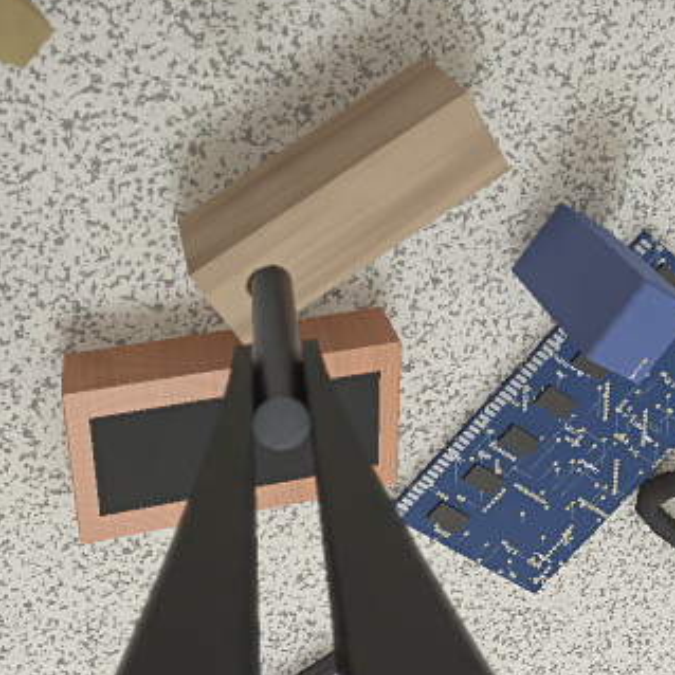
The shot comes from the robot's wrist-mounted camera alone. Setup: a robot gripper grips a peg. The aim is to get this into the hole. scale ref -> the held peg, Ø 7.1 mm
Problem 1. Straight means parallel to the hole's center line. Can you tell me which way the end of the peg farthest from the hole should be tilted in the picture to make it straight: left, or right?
Right
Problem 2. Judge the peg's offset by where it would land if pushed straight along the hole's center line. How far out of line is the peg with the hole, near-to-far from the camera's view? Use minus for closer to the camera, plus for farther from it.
-11.6 mm
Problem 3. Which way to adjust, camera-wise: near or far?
Far.
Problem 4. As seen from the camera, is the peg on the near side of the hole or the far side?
near
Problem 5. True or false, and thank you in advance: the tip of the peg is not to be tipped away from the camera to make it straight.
True
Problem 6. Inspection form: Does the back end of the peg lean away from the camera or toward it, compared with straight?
The back end leans 13.0° toward the camera.
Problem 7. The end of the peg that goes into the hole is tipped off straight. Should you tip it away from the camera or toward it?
toward
